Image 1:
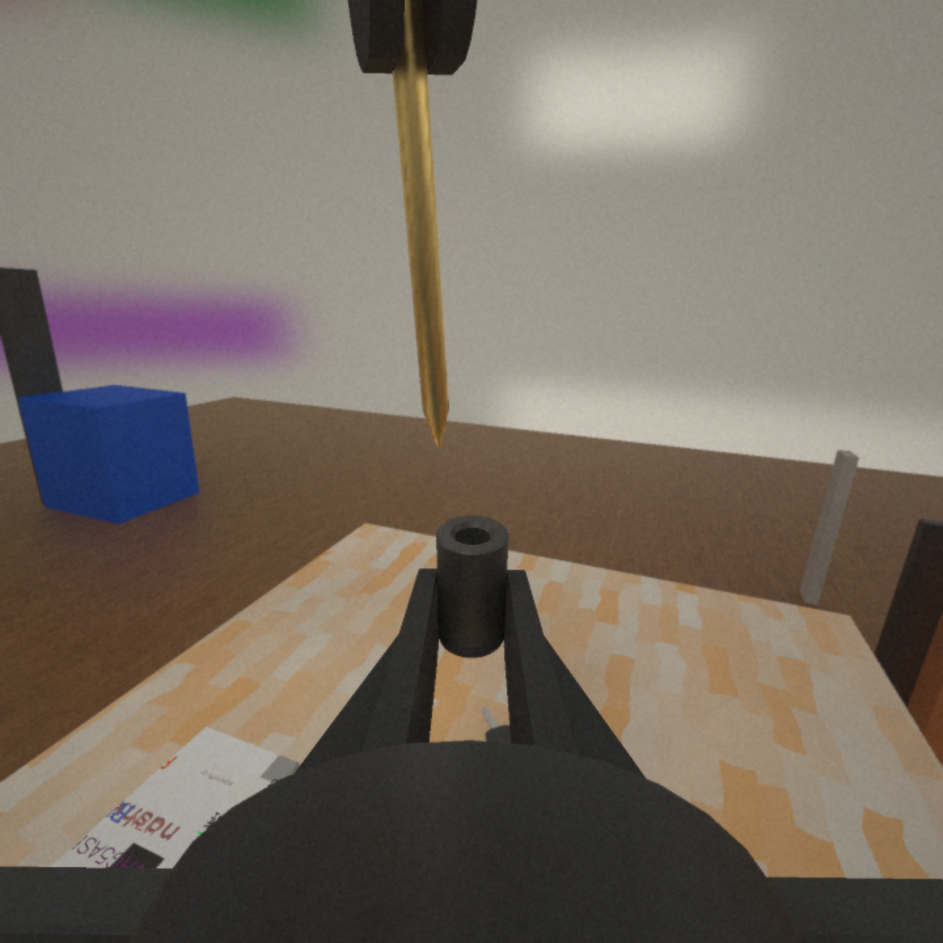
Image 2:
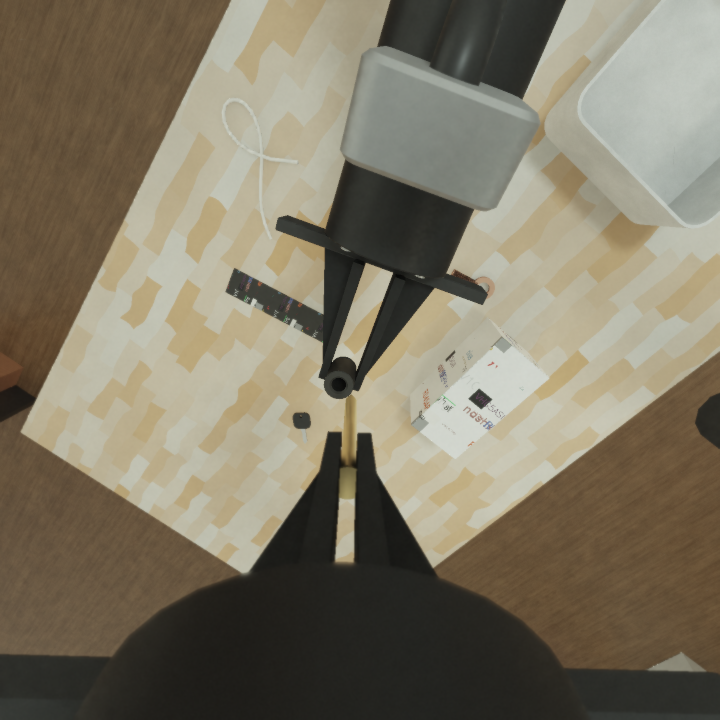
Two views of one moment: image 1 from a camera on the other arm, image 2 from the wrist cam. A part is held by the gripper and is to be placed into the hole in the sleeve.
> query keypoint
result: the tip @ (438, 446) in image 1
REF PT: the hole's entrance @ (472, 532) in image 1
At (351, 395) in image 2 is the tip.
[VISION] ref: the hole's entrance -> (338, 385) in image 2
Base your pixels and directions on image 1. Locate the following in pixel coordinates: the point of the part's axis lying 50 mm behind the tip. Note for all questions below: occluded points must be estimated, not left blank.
(413, 113)

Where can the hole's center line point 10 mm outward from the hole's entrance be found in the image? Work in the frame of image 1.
(473, 489)

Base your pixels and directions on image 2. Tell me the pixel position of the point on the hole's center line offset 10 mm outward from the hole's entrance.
(336, 392)

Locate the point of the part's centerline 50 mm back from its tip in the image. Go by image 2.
(348, 452)

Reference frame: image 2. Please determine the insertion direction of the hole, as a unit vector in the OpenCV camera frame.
[0.05, -0.28, 0.96]

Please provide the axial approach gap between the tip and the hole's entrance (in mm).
21.4 mm

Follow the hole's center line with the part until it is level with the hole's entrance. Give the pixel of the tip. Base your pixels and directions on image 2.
(354, 379)

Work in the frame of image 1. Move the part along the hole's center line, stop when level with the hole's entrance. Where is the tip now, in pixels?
(440, 547)

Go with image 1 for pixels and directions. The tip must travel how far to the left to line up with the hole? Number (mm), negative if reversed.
-6.5

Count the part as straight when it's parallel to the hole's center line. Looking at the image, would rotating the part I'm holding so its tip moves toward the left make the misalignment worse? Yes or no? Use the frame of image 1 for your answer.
No

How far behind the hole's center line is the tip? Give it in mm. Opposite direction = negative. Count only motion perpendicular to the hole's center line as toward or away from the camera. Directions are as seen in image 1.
-5.4

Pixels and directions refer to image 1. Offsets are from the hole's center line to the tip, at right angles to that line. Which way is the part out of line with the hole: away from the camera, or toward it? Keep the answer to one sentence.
It is out of line toward the camera.

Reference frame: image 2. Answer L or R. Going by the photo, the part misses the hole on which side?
R

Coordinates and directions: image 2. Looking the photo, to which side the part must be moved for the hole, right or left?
Left
